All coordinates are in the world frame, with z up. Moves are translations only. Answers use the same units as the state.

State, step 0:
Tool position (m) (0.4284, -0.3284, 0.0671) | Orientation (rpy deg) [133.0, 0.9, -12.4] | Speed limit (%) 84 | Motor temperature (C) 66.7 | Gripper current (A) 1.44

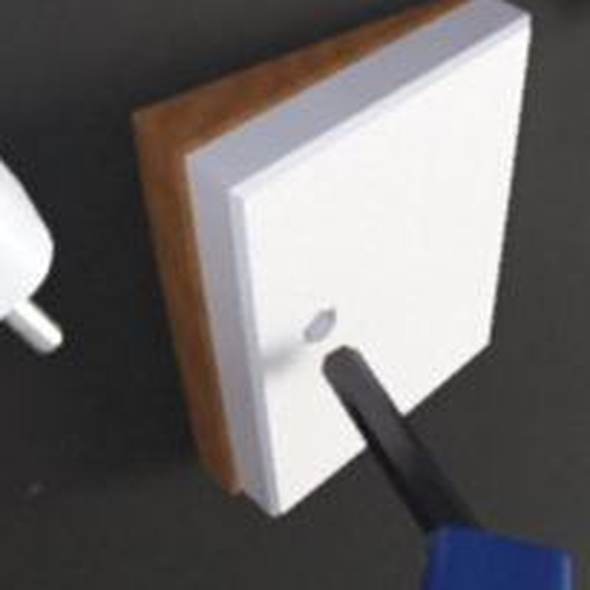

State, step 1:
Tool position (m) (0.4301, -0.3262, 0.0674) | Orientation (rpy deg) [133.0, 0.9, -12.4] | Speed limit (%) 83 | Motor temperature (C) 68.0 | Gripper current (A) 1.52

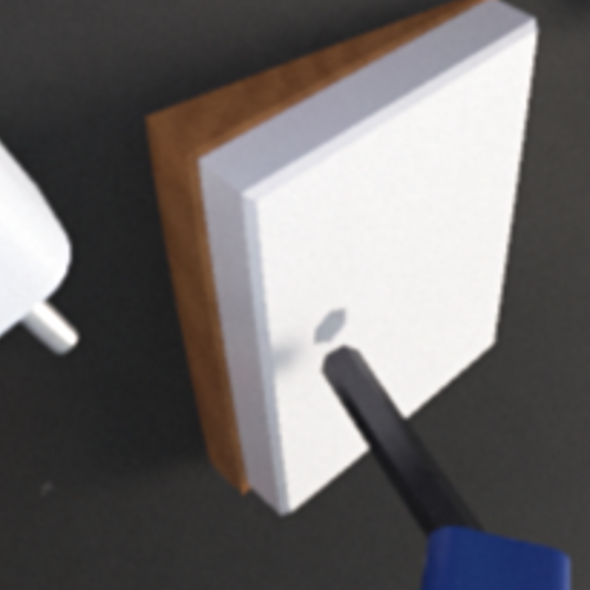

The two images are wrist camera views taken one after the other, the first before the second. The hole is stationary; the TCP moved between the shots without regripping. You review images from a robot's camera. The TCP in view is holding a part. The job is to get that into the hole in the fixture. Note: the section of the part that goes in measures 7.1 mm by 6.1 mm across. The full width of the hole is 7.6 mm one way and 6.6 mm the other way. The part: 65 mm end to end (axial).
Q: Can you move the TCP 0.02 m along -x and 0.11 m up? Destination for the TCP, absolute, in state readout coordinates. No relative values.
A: (0.4101, -0.3262, 0.1774)
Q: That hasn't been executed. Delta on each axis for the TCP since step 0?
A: (0.0017, 0.0022, 0.0003)
